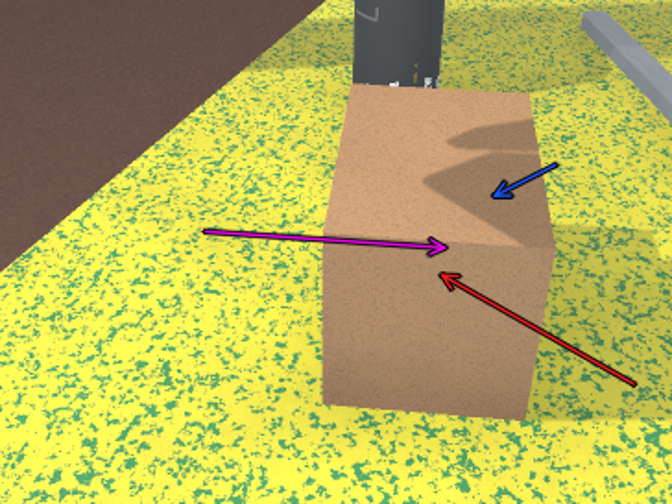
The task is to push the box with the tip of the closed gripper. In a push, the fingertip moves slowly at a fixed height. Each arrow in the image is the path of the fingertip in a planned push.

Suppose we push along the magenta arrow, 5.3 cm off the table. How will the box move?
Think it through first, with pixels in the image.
The push goes from (204, 231) to (444, 247).
In the image, it goes mostly right.
The center of mass is at (431, 240). Projected to the push's height, it's at (433, 215).
The push's line passes below the center of mass.
Pushing right, below the center of mass, turns it counterclockwise.
Answer: It slides, and turns counterclockwise by about 35° (seen from above).
